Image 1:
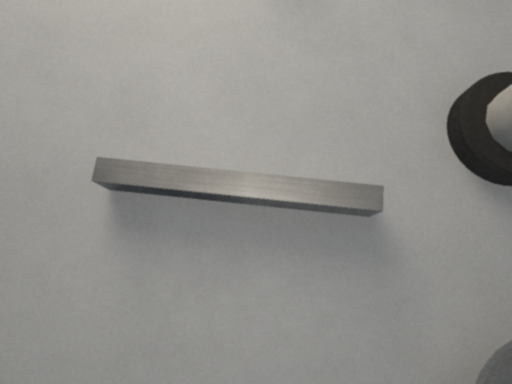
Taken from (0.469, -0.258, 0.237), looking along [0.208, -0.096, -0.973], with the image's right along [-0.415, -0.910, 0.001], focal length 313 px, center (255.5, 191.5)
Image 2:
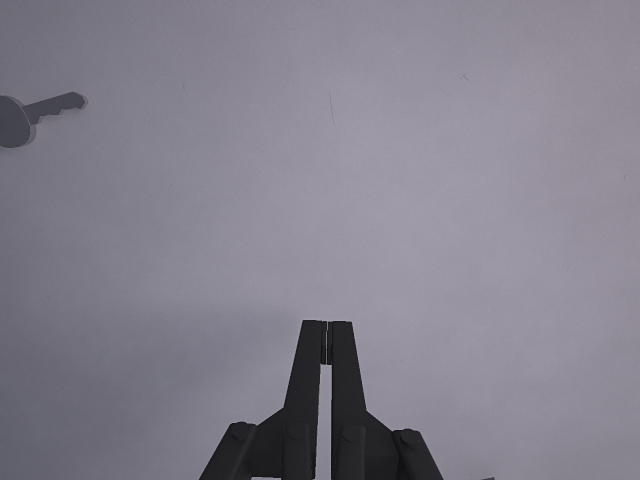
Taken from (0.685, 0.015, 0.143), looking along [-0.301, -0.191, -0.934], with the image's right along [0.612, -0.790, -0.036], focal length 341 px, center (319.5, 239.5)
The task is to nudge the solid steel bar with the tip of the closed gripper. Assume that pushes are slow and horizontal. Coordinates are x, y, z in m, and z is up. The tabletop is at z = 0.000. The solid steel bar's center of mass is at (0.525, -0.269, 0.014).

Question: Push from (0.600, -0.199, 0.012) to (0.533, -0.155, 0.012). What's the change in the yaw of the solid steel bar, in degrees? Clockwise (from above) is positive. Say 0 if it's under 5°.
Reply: -22
